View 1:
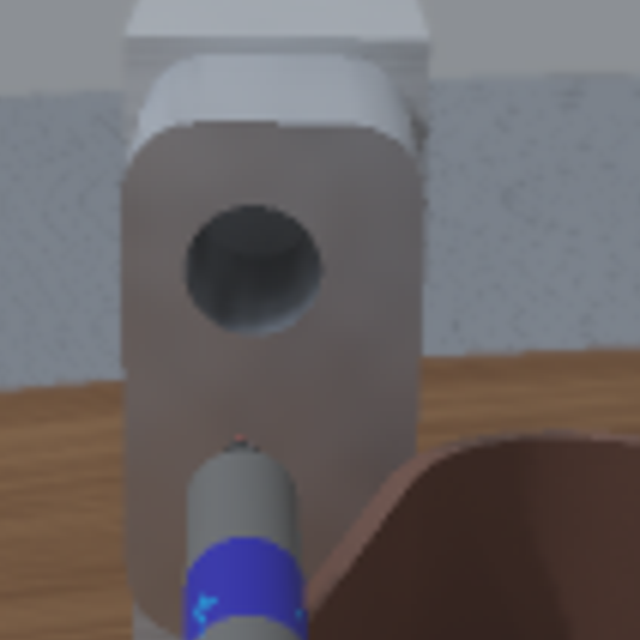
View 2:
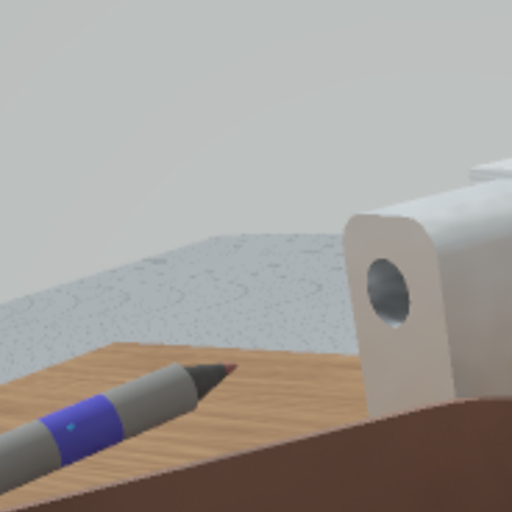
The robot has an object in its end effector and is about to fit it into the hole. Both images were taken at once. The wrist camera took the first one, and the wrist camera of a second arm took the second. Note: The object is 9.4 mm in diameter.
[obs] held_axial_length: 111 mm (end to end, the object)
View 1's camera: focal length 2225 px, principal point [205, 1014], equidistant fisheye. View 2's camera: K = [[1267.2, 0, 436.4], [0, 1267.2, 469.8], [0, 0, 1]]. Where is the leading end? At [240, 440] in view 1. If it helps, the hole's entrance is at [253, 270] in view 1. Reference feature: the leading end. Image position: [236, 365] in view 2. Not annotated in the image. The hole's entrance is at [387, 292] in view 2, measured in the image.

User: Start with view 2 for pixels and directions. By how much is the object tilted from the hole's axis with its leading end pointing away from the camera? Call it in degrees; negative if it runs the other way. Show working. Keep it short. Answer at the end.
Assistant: Leading end at [236, 365]
30 mm back along its center line: [97, 423]
If it were straight, that would be at [90, 410]
The difference has a component of 0.9 px toward the camera
At about 2.11 px/mm, that's 0.9 / 2.11 = 0.4 mm
Its back end leans asin(0.4 / 30) = 1° that way, so its leading end points away from the camera
Answer: 1
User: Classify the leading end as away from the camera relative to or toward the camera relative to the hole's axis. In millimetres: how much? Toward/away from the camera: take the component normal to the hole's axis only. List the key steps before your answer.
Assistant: View 2: leading end at [236, 365], hole at [387, 292]
View 1: leading end at [240, 440], hole at [253, 270]
Let g be the gap along the axis, d the offset away from view 2's camera, and s the offset downward in view 2
s ≈ 4.8 mm
In view 2 it looks 31.5 mm out along the axis: 0.82 g + 0.58 d - 0.01 s = 31.5
In view 1 it looks -0.2 mm across the axis (right is positive): -0.95 d + 0.31 s = -0.2
Solving: g = 37.2 mm, d = 1.8 mm
Answer: 1.8 mm away
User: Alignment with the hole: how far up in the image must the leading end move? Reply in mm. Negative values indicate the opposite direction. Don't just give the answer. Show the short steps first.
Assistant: Leading end at [236, 365], hole at [387, 292]
Gap along the axis ≈ 37.3 mm
Pushed straight in, it lands at [389, 317]
Its miss has a component of 23.8 px down in the image
Scale that way ≈ 4.92 px/mm
Offset = 23.8 / 4.92 = 4.8 mm
Answer: 4.8
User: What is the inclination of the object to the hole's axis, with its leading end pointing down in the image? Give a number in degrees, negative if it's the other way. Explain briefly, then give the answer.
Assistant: Leading end at [236, 365]
30 mm back along its center line: [97, 423]
If it were straight, that would be at [90, 410]
The difference has a component of 14.8 px down in the image
At about 5.72 px/mm, that's 14.8 / 5.72 = 2.6 mm
Its back end leans asin(2.6 / 30) = 5° that way, so its leading end points up in the image
Answer: -5
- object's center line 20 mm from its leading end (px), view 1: [243, 544]
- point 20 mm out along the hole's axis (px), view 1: [249, 328]
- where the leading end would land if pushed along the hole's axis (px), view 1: [248, 317]
